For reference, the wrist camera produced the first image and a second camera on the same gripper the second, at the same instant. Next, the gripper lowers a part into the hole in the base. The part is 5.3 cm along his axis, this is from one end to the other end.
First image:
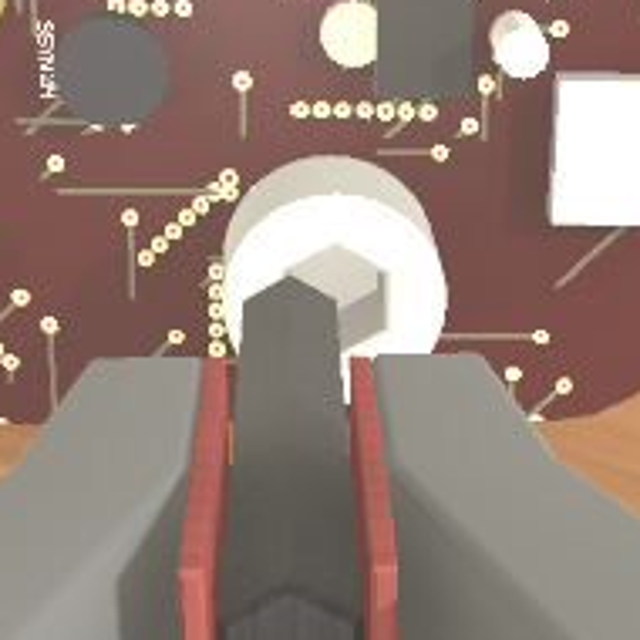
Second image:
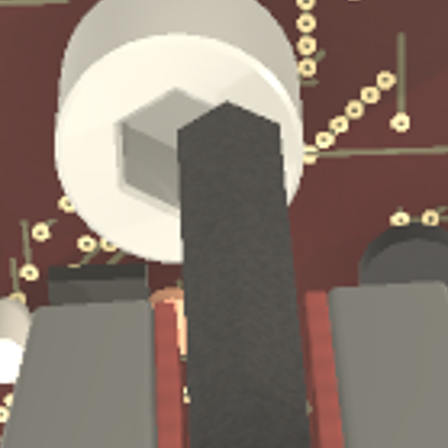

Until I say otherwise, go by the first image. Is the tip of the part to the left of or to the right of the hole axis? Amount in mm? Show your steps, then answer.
Tip at (290,324), hole at (335,304)
Gap along the axis ≈ 1.4 mm
Pushed straight in, it lands at (289,316)
Its miss has a component of 46.5 px to the left
Scale that way ≈ 14.6 px/mm
Offset = 46.5 / 14.6 = 3.2 mm
Final answer: Left, 3.2 mm
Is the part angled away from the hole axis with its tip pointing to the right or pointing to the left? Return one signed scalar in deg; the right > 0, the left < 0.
+1
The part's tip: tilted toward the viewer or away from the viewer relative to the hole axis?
Away
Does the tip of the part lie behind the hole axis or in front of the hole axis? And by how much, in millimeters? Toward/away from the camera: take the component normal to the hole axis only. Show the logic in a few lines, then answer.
The first image: tip at (290,324), hole at (335,304)
The second image: tip at (229,149), hole at (179,155)
Let g be the gap along the axis, d the offset away from the first image's camera, and s the offset to the right in the first image
s ≈ -3.2 mm
In the first image it looks 1.0 mm out along the axis: 0.35 g + 0.94 d + 0.03 s = 1.0
In the second image it looks -0.4 mm out along the axis: 0.44 g - 0.89 d + 0.14 s = -0.4
Solving: g = 1.4 mm, d = 0.6 mm
Final answer: Behind, 0.6 mm
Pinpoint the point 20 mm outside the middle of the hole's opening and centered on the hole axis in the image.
(349,421)
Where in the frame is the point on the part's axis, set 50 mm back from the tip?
(291,633)
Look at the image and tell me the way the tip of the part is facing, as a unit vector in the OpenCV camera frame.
[-0.08, -0.34, 0.94]
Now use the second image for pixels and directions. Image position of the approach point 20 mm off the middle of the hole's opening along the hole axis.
(178,317)
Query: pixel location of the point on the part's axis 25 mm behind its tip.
(246,393)
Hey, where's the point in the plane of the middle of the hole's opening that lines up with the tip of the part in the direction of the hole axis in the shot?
(229,139)
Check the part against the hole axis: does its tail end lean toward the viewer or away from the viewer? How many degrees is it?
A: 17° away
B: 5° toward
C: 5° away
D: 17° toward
C
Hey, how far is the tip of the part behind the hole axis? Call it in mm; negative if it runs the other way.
-1.1
